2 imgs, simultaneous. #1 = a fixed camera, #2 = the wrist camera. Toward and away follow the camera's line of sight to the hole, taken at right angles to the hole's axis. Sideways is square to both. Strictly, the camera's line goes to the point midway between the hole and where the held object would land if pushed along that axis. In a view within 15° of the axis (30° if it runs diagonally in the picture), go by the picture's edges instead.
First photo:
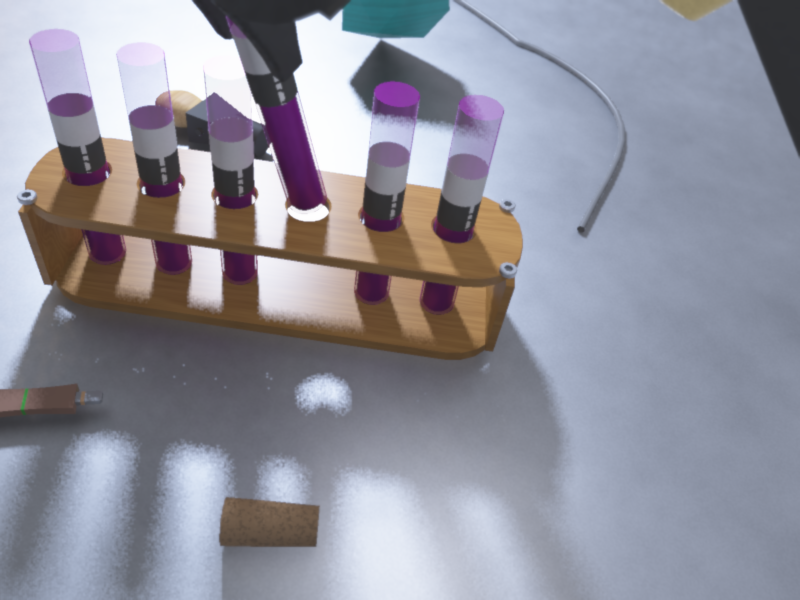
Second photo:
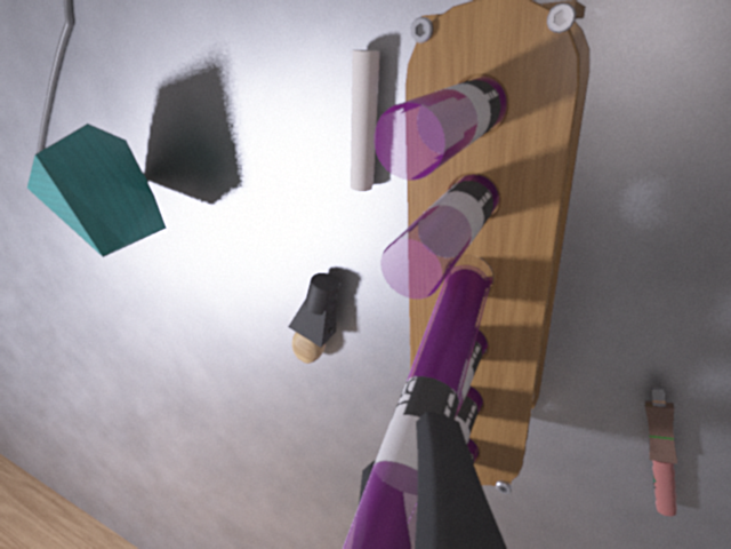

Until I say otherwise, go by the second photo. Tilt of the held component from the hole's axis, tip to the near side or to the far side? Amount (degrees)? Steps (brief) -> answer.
Tip at (468, 280)
50 mm back along its center line: (423, 419)
If it were straight, that would be at (406, 380)
The difference has a component of 27.9 px to the far side
At about 3.03 px/mm, that's 27.9 / 3.03 = 9.2 mm
Its tail end leans asin(9.2 / 50) = 11° that way, so its tip points to the near side
=> near side, 11°
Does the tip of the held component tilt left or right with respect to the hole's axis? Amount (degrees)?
left, 9°
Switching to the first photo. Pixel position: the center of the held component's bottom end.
(308, 202)
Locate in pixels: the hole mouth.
(308, 205)
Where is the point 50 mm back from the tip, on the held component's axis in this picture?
(269, 71)
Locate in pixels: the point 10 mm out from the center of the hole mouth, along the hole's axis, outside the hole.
(309, 181)
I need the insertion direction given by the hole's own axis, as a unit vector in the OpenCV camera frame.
[-0.12, 0.67, 0.73]
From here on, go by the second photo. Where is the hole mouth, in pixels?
(468, 277)
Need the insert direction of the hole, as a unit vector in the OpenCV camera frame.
[0.46, -0.43, 0.78]
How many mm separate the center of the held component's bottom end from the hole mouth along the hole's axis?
1.6 mm
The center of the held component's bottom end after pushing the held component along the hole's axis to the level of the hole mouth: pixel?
(469, 277)
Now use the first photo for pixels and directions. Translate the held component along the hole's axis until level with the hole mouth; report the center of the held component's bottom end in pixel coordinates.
(308, 205)
